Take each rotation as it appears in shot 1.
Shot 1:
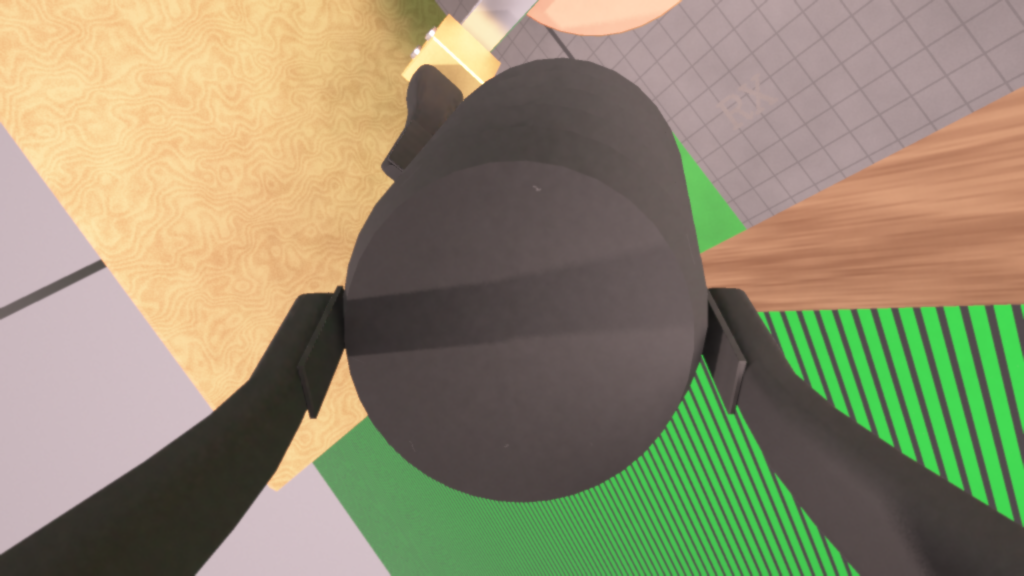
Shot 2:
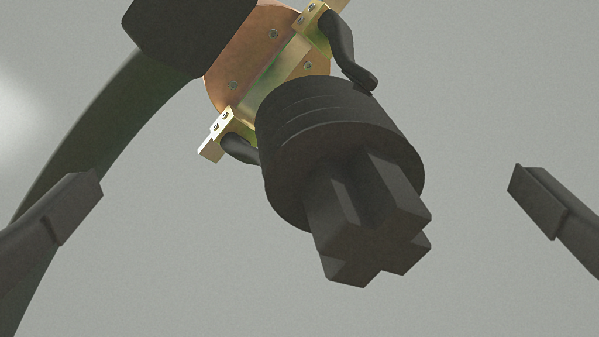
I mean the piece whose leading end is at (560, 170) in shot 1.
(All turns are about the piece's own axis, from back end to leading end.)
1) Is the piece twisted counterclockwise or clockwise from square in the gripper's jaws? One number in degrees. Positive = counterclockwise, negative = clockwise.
-13
